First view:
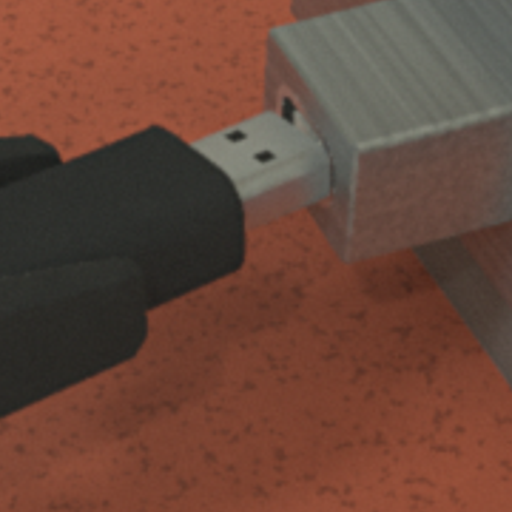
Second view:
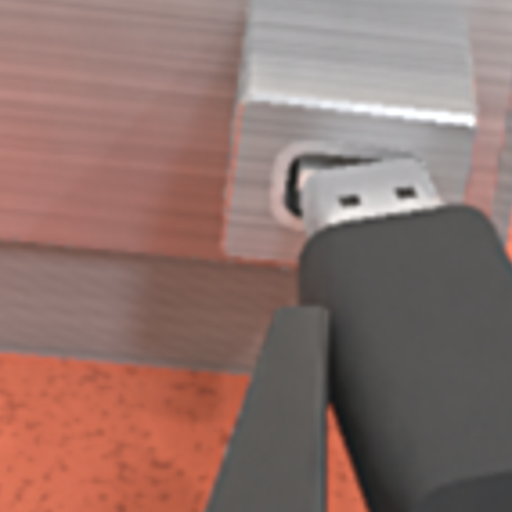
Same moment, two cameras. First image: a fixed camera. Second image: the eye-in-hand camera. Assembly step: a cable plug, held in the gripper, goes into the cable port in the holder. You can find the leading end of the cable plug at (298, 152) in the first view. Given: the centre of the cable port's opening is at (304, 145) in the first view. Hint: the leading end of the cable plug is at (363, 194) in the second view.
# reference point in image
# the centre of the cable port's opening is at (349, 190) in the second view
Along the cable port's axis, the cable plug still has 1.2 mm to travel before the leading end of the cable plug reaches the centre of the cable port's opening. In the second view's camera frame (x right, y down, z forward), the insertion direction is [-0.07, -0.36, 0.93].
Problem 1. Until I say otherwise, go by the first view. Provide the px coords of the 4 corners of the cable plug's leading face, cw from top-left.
(264, 104), (331, 149), (332, 202), (267, 155)

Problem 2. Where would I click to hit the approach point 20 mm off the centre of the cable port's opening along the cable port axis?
(114, 194)

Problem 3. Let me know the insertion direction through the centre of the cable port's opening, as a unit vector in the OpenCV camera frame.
[0.96, -0.23, 0.18]

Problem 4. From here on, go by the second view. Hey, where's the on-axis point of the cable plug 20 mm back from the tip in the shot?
(421, 329)

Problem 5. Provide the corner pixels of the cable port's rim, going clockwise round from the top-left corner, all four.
(290, 150), (418, 163), (407, 229), (280, 216)

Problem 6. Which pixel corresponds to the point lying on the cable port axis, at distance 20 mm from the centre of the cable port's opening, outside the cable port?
(349, 326)

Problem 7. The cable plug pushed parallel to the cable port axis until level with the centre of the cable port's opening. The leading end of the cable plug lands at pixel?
(363, 187)

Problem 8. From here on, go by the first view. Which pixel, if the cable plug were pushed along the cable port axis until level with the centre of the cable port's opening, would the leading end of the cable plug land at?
(310, 149)

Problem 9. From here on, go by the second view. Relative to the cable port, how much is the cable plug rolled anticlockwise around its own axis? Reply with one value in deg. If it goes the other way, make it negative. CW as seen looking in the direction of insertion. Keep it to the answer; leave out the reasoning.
9

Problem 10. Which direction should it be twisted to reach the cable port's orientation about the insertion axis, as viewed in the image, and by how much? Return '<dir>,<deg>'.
clockwise,9

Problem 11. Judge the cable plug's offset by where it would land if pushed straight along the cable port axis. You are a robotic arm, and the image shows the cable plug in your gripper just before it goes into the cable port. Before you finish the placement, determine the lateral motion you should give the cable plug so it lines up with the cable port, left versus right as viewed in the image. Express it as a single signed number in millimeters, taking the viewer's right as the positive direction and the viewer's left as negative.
-1 mm

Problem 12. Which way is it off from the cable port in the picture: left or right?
Right

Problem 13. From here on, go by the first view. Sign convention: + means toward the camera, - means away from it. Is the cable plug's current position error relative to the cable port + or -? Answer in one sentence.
The error is +.
